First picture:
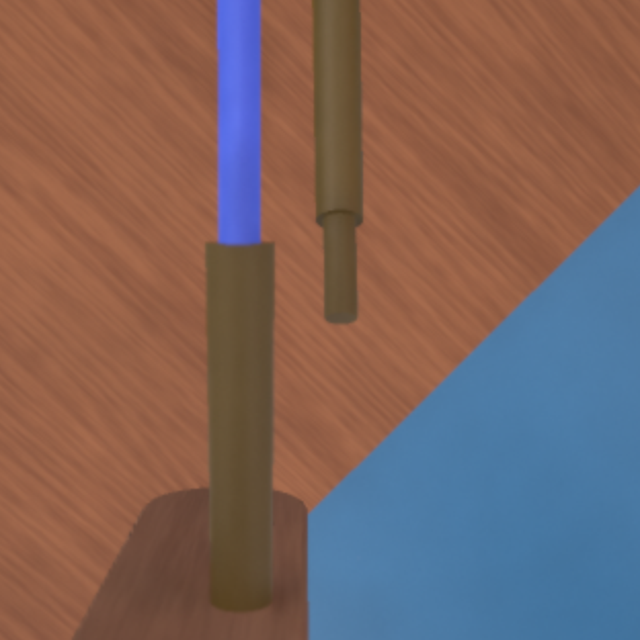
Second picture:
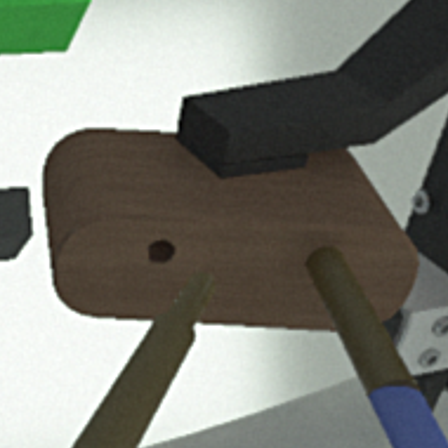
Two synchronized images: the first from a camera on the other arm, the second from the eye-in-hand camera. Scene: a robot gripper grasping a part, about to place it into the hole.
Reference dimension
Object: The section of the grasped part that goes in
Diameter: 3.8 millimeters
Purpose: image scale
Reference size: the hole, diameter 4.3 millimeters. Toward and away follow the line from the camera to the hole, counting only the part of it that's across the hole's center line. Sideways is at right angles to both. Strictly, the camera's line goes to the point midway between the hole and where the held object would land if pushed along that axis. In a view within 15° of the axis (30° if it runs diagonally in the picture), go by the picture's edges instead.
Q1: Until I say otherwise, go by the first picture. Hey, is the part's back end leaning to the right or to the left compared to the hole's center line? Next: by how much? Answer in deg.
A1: 0°

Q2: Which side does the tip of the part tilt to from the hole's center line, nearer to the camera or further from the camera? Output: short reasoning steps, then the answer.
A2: If it were straight, the part would be seen about 84° from end-on
It's seen about 111° from end-on
Its back end leans 111 - 84 = 27° further from the camera, so its tip points nearer to the camera
=> nearer

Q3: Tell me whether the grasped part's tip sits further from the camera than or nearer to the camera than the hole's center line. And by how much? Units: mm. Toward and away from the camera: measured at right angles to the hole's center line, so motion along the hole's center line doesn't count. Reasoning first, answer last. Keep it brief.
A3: The first picture: tip at [341, 318], hole at [254, 522]
The second picture: tip at [202, 283], hole at [161, 252]
Let g be the gap along the axis, d the offset away from the first picture's camera, and s the offset to the right in the first picture
s ≈ 9.8 mm
In the first picture it looks 22.3 mm out along the axis: 0.96 g + 0.28 d - 0.01 s = 22.3
In the second picture it looks 3.9 mm across the axis (right is positive): -0.92 d + 0.39 s = 3.9
Solving: g = 23.4 mm, d = -0.1 mm
=> nearer, 0.1 mm
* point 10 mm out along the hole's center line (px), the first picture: [254, 435]
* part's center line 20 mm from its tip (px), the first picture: [338, 162]
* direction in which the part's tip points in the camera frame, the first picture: [0.00, 0.92, -0.39]
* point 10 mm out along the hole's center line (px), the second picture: [171, 288]
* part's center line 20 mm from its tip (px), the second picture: [153, 365]
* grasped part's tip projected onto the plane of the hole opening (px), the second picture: [173, 196]
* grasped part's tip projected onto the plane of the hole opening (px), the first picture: [340, 522]

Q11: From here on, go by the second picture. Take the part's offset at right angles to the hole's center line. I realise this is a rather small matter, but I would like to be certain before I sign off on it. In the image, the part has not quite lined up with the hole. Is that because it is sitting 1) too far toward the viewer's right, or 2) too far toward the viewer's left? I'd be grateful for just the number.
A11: 1

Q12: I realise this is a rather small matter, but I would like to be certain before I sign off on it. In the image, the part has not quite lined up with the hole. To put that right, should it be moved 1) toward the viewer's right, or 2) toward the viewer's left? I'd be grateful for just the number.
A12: 2
